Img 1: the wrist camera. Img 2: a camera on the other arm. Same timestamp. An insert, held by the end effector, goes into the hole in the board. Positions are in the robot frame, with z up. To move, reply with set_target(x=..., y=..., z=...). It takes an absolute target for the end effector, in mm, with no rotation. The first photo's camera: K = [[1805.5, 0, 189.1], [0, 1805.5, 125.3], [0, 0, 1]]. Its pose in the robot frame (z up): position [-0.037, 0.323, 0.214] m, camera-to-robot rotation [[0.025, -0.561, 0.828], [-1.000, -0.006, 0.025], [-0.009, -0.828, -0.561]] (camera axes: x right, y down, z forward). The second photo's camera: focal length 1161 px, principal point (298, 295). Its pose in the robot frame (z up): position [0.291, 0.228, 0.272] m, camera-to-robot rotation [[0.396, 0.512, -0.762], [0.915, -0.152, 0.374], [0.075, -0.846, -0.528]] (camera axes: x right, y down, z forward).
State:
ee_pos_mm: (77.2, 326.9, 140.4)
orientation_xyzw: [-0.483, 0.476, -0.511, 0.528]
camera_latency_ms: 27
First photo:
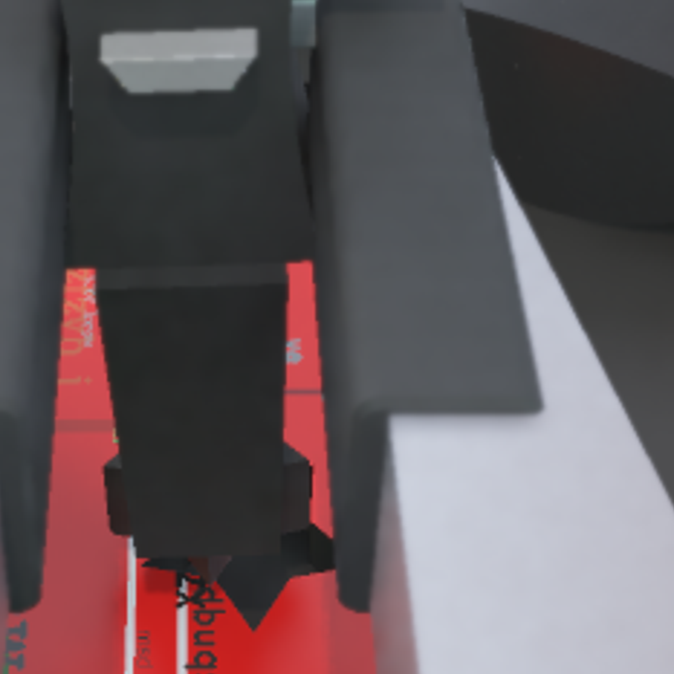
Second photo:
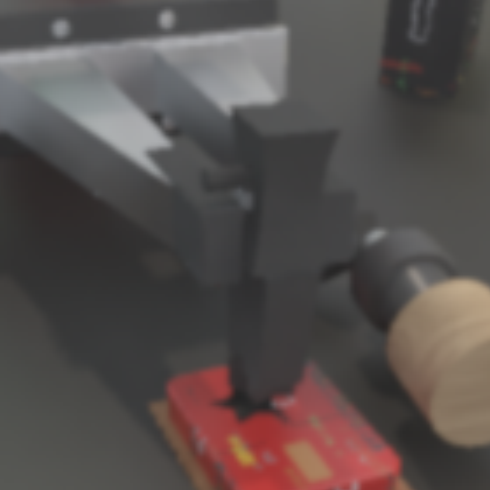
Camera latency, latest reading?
27 ms
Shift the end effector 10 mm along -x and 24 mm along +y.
set_target(x=67.2, y=350.9, z=140.4)
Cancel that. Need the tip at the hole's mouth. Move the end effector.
set_target(x=77.6, y=323.2, z=136.5)
